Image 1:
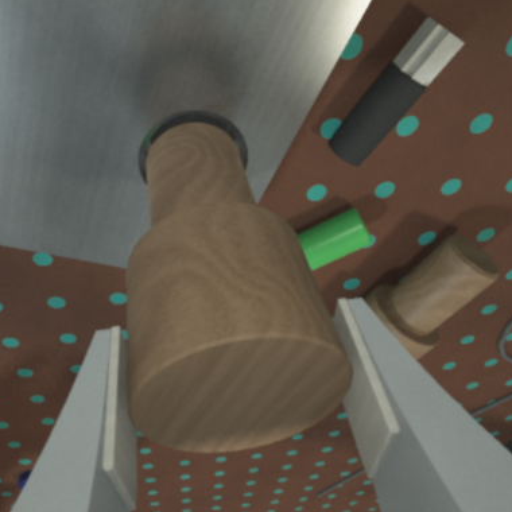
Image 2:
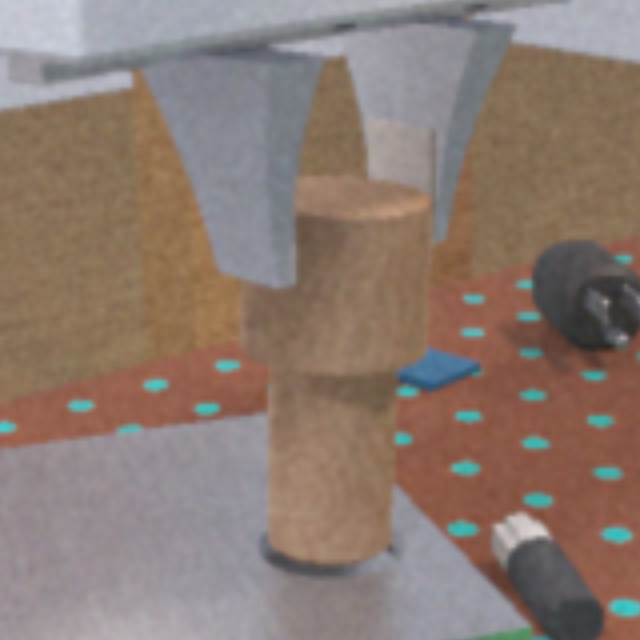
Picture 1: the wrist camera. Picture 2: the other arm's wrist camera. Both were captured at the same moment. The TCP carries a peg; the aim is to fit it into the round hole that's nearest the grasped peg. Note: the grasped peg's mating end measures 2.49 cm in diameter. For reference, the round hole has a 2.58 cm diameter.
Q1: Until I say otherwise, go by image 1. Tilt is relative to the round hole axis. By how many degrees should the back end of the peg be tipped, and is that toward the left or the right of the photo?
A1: 2°, toward the left.
